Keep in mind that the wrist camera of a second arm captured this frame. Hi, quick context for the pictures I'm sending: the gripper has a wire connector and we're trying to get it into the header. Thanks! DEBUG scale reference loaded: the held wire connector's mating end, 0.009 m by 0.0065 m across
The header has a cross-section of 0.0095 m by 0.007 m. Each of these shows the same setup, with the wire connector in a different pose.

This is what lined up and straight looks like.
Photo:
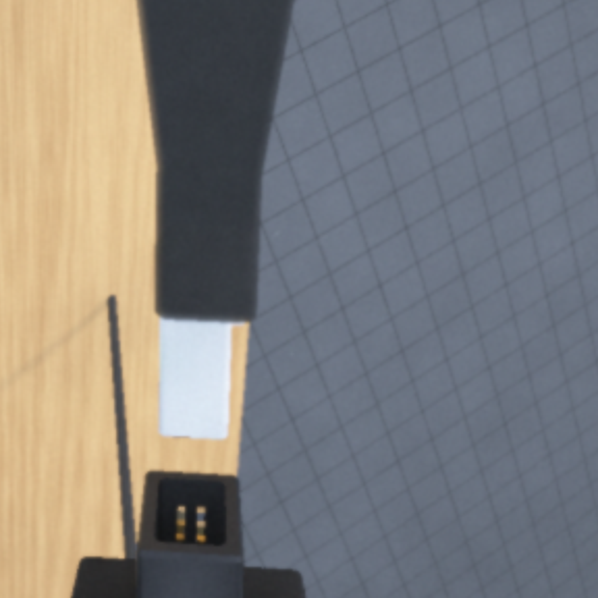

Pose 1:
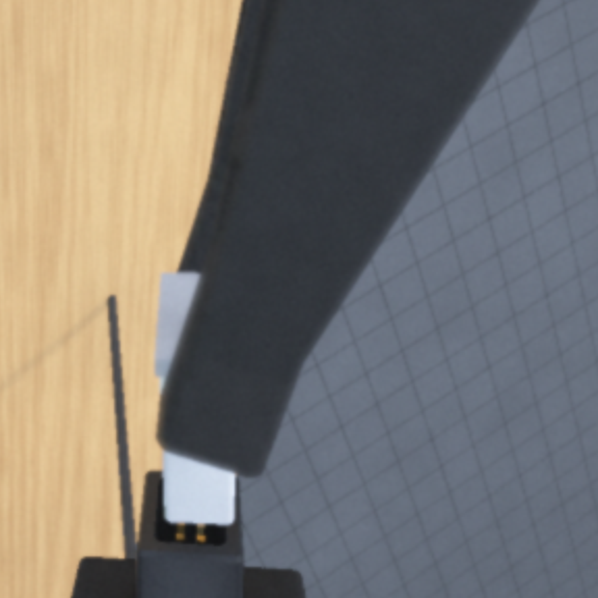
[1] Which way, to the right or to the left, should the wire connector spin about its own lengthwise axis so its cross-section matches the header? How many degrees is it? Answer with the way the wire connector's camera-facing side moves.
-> 0 deg
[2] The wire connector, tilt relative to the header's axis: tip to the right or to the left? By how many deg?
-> right, 1 deg
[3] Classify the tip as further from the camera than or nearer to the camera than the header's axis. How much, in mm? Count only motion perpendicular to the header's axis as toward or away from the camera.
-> nearer, 1 mm
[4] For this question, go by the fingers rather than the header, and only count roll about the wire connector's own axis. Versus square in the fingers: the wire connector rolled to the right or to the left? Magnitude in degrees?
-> 0 deg
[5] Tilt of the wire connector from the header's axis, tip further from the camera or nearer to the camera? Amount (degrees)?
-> further, 18 deg
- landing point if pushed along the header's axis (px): [198, 518]
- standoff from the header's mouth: 4 mm

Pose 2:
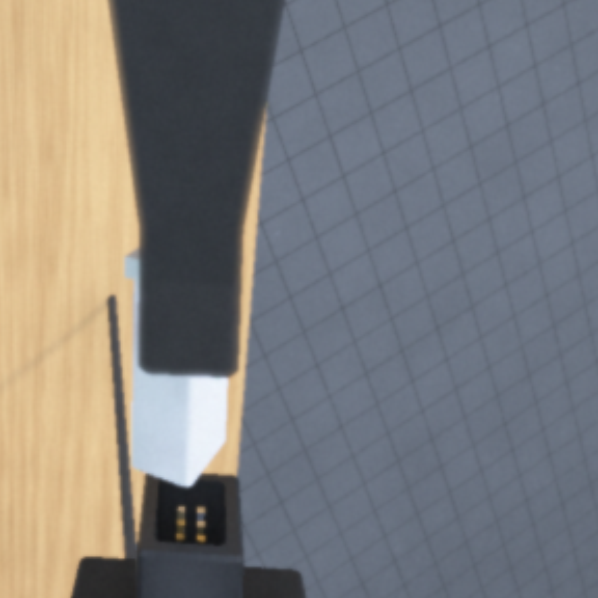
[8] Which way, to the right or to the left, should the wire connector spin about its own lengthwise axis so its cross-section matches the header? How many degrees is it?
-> right, 25 deg
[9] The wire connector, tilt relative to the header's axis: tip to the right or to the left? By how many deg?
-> 0 deg
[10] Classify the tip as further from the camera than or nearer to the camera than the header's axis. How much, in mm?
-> 0 mm
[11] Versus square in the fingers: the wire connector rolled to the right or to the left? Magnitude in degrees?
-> left, 25 deg
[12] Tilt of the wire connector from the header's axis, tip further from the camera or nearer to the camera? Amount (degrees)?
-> 0 deg
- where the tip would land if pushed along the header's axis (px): [178, 507]
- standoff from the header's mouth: 6 mm

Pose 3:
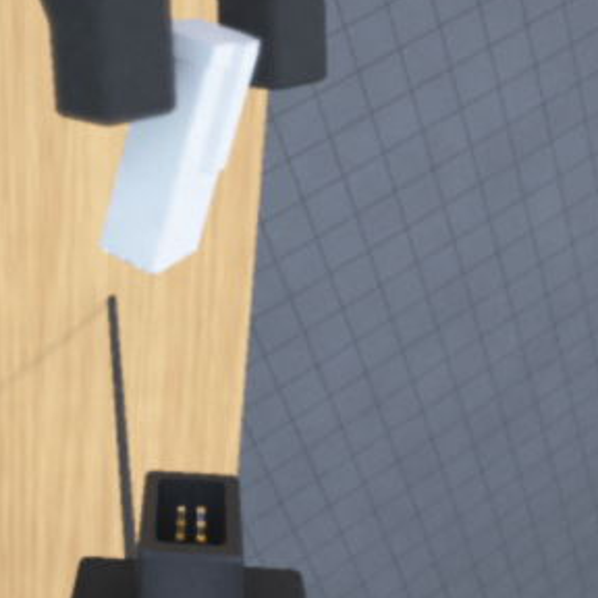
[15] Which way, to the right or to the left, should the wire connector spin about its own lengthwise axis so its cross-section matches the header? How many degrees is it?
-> right, 26 deg
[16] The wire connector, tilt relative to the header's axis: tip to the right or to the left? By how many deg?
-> left, 13 deg
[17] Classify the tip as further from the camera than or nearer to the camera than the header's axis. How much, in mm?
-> further, 1 mm
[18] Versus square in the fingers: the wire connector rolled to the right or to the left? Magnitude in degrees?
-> right, 21 deg
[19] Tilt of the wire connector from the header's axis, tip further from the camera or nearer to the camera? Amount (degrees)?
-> further, 4 deg
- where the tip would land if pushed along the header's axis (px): [144, 501]
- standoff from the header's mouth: 27 mm

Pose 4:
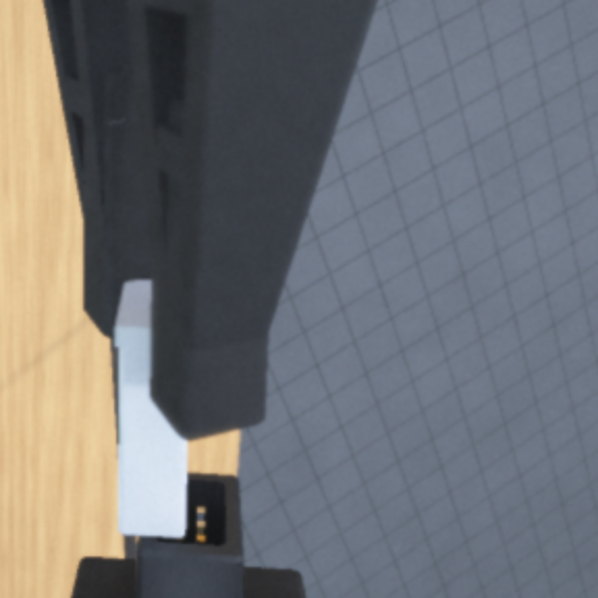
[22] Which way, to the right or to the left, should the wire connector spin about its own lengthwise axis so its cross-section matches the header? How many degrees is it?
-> 0 deg
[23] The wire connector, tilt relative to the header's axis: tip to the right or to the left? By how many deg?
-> 0 deg
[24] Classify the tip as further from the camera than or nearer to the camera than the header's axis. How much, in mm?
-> 0 mm
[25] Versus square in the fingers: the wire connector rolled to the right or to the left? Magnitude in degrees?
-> left, 26 deg
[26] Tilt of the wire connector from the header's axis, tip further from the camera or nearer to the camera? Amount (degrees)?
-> 0 deg
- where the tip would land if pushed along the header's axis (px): [153, 507]
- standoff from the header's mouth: 0 mm

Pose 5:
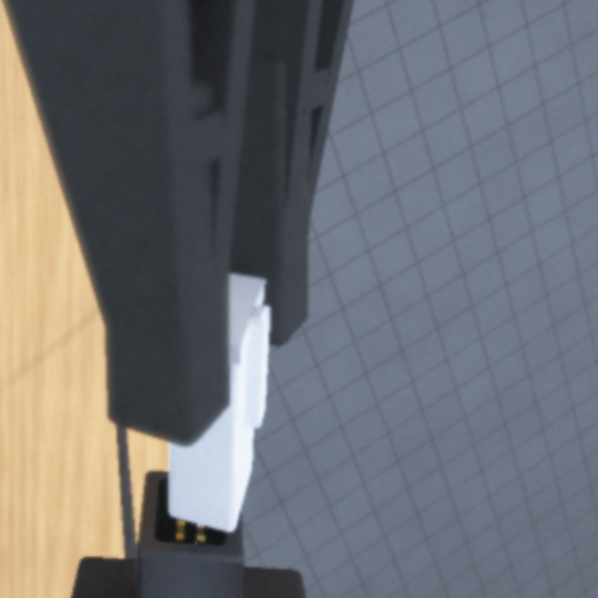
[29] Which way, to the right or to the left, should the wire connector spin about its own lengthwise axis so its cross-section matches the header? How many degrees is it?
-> right, 14 deg
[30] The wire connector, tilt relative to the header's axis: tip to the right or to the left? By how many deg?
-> 0 deg
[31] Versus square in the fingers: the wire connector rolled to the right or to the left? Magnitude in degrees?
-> right, 13 deg
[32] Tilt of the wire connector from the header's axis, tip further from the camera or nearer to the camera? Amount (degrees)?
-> further, 10 deg
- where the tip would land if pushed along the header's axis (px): [211, 511]
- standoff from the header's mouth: 2 mm

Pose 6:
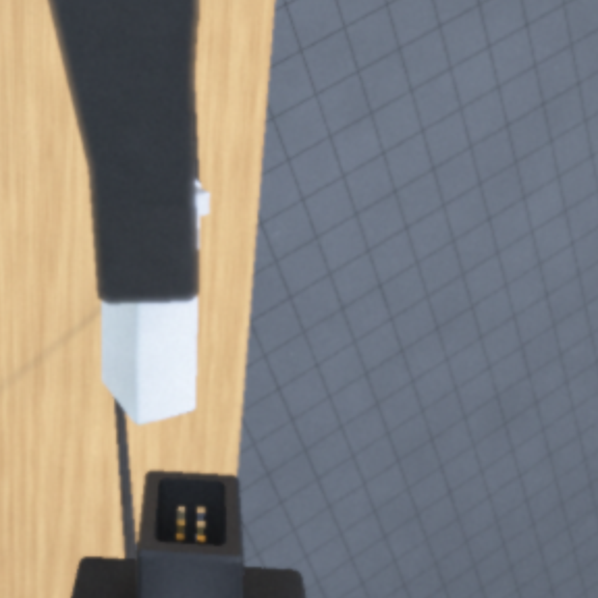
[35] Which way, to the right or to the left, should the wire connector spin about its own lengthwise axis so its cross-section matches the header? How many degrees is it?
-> left, 29 deg
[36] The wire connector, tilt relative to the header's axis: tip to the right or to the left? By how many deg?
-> 0 deg
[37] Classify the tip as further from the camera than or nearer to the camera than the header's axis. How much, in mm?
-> 0 mm
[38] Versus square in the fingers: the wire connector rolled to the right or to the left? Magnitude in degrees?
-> right, 29 deg
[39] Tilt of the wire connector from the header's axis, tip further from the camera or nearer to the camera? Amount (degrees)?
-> 0 deg
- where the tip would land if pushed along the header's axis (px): [145, 505]
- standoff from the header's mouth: 12 mm

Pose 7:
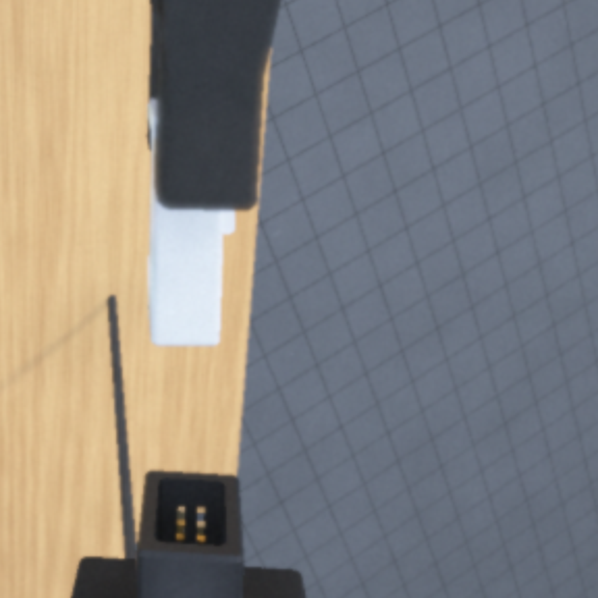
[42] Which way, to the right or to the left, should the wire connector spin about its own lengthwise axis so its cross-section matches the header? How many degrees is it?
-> left, 6 deg
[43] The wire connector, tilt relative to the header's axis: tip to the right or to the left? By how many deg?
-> 0 deg
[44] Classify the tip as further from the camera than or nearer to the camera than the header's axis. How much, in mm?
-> further, 2 mm
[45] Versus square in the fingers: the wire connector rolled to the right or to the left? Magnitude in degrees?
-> 0 deg
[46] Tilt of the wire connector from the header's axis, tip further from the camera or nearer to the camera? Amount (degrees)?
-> nearer, 3 deg
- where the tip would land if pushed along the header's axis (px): [178, 496]
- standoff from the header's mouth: 19 mm
